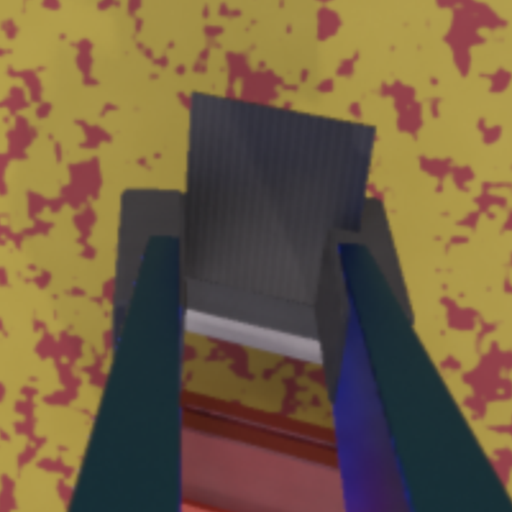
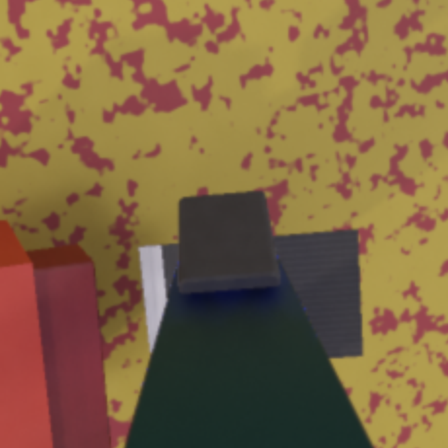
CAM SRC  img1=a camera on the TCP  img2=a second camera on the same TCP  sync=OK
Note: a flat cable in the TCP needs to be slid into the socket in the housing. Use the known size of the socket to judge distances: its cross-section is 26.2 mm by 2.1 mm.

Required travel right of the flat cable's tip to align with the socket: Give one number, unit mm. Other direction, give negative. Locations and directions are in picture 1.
+4
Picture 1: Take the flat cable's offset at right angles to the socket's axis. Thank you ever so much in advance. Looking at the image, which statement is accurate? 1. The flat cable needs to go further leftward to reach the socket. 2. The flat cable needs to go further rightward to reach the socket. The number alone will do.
2
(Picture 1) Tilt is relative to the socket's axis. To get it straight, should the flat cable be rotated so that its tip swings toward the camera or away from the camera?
Toward the camera
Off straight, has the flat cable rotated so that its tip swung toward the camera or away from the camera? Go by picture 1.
Away from the camera
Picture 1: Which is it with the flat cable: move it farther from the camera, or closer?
Move it closer to the camera, 4 mm.
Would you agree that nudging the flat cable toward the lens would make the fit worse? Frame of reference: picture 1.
No
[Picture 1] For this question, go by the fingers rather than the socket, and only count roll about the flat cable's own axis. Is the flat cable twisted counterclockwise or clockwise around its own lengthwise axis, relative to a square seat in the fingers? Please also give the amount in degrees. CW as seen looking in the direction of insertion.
Clockwise, 18 degrees
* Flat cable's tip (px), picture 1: [256, 346]
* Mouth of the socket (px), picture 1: [269, 430]
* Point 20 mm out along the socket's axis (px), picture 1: [295, 304]
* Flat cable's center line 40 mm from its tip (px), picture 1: [282, 109]
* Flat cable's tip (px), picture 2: [146, 310]
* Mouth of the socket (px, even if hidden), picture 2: [95, 349]
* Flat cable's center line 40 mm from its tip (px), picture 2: [359, 293]
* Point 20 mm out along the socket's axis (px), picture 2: [198, 331]
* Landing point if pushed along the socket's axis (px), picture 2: [89, 319]
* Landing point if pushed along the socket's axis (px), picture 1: [242, 412]
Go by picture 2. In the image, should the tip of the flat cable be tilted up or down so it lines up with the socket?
down
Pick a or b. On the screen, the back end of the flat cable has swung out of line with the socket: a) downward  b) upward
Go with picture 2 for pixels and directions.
a
